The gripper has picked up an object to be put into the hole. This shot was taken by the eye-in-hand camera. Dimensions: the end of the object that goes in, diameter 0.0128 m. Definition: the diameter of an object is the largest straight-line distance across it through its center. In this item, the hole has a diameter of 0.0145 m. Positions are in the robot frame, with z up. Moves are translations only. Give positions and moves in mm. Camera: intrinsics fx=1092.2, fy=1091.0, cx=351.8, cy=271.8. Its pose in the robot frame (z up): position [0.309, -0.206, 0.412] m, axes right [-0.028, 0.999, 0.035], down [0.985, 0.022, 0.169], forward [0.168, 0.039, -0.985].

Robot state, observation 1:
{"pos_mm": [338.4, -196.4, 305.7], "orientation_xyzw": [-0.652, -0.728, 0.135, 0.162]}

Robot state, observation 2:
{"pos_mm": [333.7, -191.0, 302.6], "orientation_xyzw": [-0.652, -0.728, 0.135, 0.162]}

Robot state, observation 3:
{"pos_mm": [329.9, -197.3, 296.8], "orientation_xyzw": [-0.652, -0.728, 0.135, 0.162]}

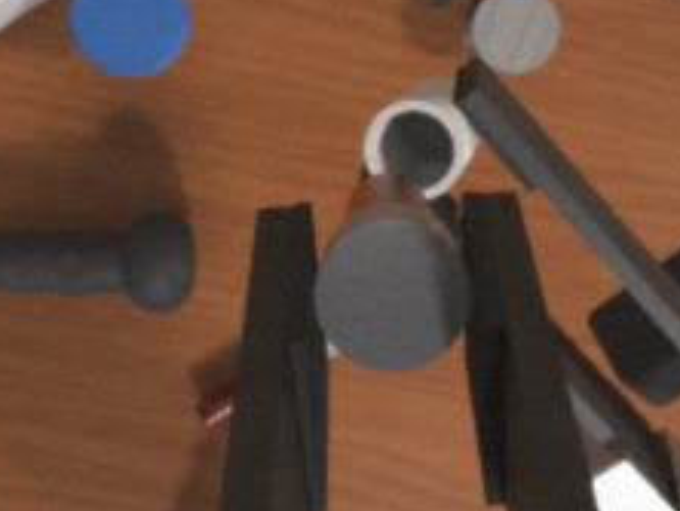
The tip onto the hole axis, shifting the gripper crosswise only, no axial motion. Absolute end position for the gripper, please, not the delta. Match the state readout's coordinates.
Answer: [324.9, -197.6, 297.3]
